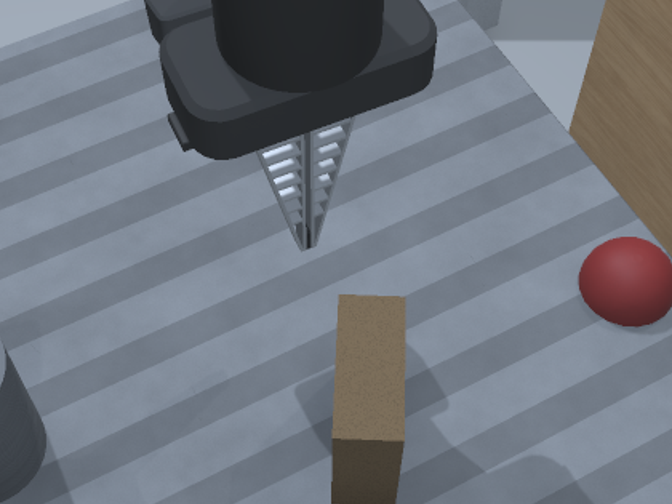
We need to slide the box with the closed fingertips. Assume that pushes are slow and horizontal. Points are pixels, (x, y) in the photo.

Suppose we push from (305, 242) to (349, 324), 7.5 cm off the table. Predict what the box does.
It slides along with almost no turn.
